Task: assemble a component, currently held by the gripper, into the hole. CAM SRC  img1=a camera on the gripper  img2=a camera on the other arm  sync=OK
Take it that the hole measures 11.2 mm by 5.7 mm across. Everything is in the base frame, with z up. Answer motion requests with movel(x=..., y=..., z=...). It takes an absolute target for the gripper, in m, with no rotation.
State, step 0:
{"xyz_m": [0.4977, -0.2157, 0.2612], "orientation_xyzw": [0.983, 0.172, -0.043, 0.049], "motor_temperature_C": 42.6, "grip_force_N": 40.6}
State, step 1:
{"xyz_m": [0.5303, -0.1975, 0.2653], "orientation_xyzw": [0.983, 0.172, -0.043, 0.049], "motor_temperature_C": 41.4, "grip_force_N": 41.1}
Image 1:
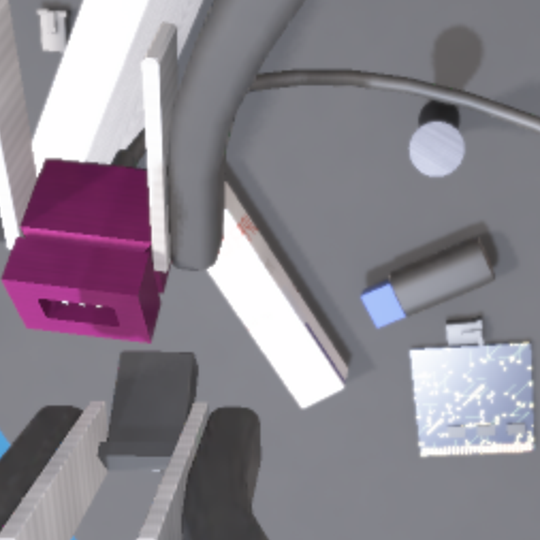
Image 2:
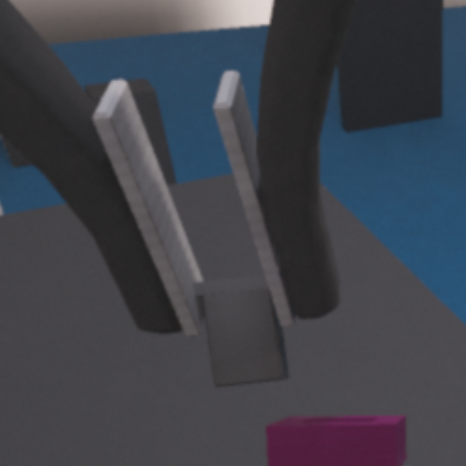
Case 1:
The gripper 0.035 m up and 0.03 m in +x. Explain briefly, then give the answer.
Now at [0.5303, -0.1975, 0.2653]
Move by [0.0300, 0.0000, 0.0350]
x: 0.5303 + 0.0300 = 0.5603
y: -0.1975 + 0.0000 = -0.1975
z: 0.2653 + 0.0350 = 0.3003
Answer: movel(x=0.5603, y=-0.1975, z=0.3003)

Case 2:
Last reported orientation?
[0.983, 0.172, -0.043, 0.049]

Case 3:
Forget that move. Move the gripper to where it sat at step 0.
movel(x=0.4977, y=-0.2157, z=0.2612)
